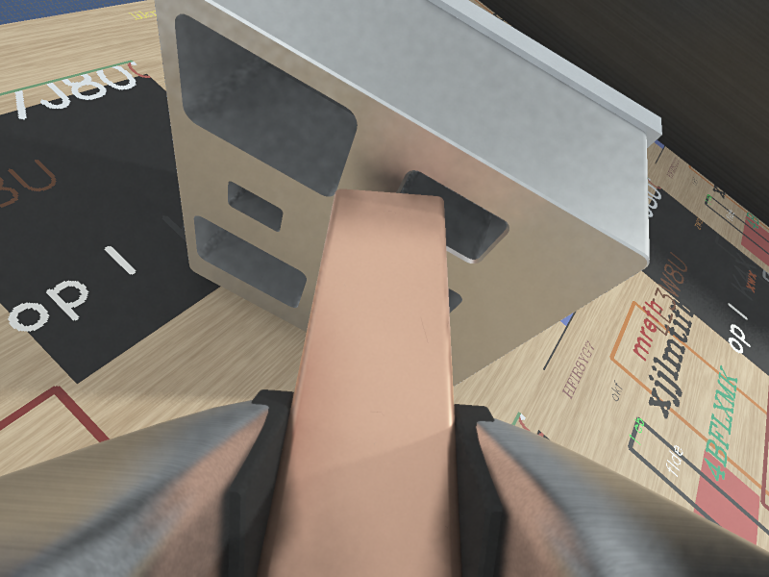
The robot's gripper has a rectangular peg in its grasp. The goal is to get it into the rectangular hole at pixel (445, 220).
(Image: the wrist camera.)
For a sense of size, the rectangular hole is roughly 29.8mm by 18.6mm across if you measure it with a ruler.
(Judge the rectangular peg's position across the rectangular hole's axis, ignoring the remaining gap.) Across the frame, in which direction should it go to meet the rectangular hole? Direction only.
right

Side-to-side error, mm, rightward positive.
-15.0 mm

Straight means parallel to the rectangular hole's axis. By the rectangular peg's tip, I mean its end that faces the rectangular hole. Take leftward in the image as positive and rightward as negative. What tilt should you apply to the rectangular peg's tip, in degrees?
-17.4°

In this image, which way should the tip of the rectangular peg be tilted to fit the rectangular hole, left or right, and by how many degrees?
Right, 17.4 degrees

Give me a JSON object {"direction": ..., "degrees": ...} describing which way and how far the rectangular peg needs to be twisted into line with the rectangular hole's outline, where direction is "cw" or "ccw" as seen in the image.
{"direction": "cw", "degrees": 17.2}

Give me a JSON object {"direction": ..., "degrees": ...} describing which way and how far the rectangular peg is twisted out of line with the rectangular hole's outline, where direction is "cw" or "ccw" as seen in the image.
{"direction": "ccw", "degrees": 17.2}

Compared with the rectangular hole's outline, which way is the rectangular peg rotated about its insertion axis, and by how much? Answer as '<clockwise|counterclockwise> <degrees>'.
counterclockwise 17.2
